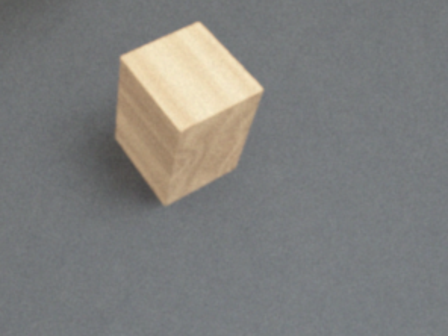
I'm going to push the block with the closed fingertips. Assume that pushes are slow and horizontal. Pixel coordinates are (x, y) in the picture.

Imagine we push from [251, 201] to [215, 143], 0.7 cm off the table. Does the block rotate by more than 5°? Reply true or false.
true
